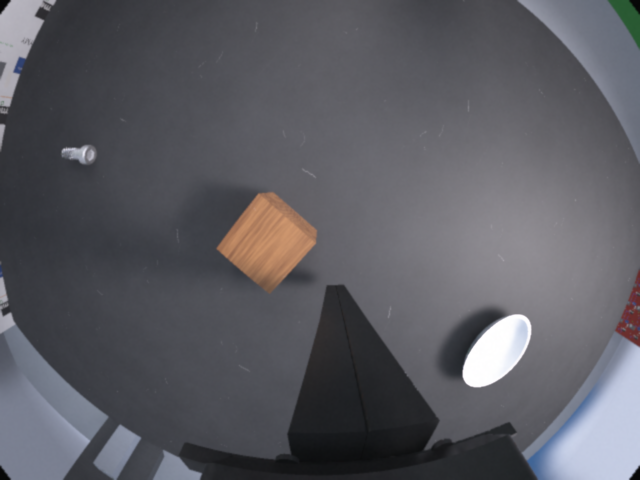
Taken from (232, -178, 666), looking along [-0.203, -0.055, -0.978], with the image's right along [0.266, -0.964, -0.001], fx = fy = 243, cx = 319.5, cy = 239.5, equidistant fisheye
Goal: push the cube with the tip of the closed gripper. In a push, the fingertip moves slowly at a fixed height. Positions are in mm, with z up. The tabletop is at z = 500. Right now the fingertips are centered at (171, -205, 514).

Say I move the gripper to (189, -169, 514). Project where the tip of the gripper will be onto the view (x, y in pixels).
(288, 250)

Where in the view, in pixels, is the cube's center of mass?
(270, 238)

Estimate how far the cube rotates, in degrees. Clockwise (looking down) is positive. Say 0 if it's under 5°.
0

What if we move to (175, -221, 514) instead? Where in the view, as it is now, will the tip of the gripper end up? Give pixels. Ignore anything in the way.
(358, 289)

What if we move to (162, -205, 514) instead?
(331, 300)

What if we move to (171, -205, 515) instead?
(335, 289)
